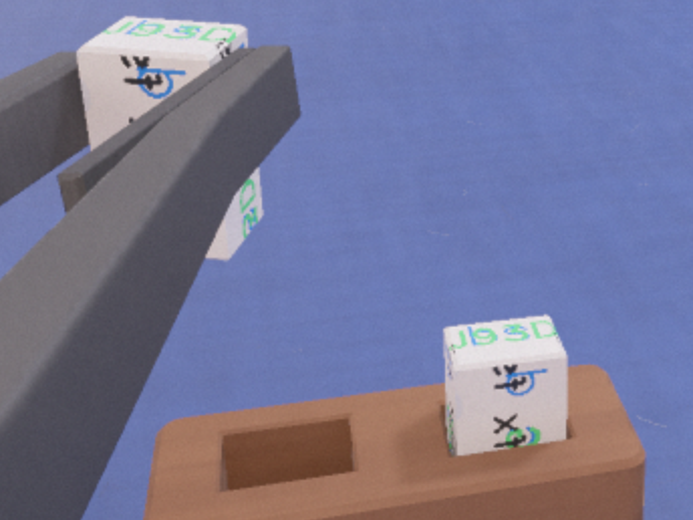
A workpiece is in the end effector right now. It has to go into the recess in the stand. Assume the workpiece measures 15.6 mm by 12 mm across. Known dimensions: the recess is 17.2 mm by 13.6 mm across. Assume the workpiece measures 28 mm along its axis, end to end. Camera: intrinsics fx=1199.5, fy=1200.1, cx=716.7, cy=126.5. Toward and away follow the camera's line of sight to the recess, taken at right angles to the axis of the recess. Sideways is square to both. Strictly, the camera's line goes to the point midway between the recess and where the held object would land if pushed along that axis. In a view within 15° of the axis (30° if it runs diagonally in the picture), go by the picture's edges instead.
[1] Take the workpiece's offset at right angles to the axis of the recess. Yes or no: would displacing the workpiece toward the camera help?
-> Yes
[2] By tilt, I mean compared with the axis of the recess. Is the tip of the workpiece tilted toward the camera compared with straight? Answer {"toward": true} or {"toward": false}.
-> {"toward": false}
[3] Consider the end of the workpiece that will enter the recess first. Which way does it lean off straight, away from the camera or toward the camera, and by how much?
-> Away from the camera, 4°
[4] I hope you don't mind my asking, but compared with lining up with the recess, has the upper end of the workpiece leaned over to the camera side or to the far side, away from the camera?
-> Camera side
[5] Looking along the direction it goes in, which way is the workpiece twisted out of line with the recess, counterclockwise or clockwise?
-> It's twisted 20° clockwise out of line.
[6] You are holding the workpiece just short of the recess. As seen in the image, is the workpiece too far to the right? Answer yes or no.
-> No
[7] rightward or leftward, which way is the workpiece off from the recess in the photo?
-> leftward
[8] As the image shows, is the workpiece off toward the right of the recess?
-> No
